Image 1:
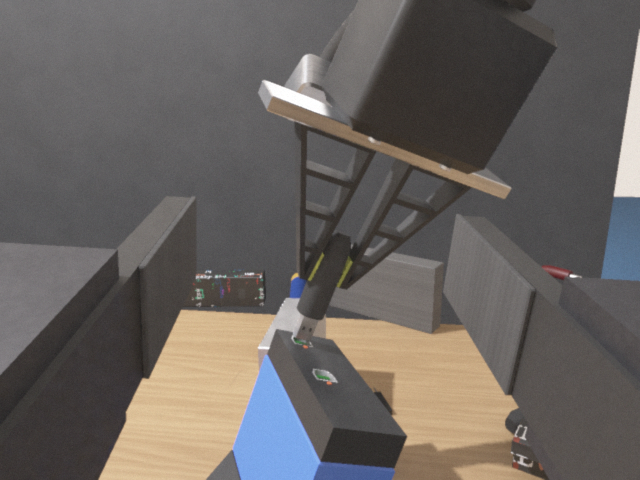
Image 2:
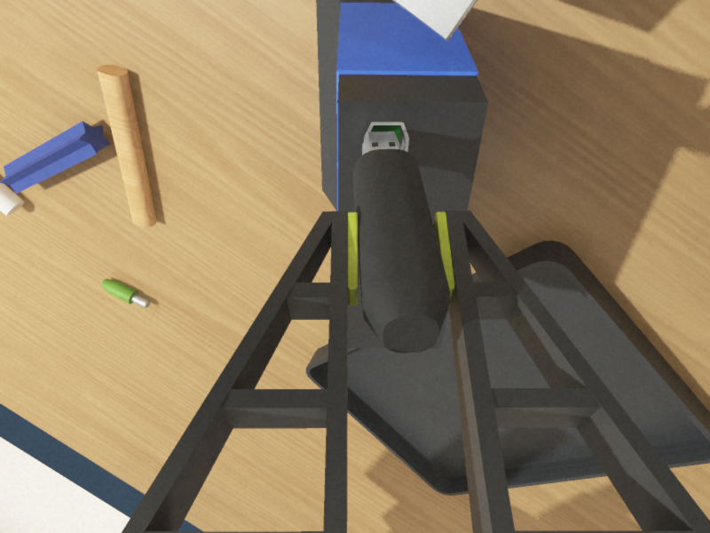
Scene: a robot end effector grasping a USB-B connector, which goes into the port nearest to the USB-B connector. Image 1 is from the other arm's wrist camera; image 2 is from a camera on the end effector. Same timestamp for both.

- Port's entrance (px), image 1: (301, 341)
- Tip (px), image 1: (300, 336)
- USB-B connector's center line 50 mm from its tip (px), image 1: (338, 240)
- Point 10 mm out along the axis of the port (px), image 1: (308, 322)
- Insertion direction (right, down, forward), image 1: [-0.33, 0.93, 0.16]
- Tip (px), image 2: (380, 146)
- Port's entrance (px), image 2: (386, 141)
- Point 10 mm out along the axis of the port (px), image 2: (388, 165)
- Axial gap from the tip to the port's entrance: 2 mm
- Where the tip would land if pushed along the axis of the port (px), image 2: (380, 141)
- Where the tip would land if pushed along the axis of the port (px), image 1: (298, 340)

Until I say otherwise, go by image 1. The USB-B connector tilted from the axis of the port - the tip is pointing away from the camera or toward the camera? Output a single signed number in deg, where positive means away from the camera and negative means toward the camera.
-1

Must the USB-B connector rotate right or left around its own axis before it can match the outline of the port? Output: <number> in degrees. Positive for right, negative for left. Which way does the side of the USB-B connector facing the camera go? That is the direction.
-1

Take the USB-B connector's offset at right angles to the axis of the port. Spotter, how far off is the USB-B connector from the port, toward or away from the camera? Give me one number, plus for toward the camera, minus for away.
+1 mm

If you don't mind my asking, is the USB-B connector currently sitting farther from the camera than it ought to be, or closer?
closer

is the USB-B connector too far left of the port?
yes

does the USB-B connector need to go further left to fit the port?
no

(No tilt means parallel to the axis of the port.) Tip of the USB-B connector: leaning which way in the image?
Left

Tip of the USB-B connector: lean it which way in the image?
Right
